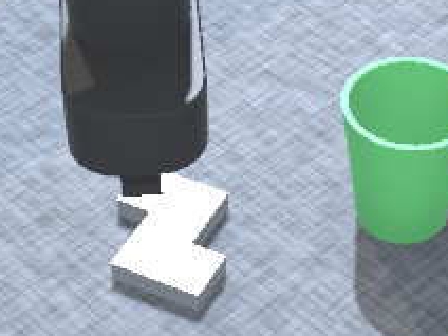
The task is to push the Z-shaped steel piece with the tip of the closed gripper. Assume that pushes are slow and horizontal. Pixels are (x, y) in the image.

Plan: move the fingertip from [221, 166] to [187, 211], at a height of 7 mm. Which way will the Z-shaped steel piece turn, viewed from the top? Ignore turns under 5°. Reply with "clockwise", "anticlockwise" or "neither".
neither
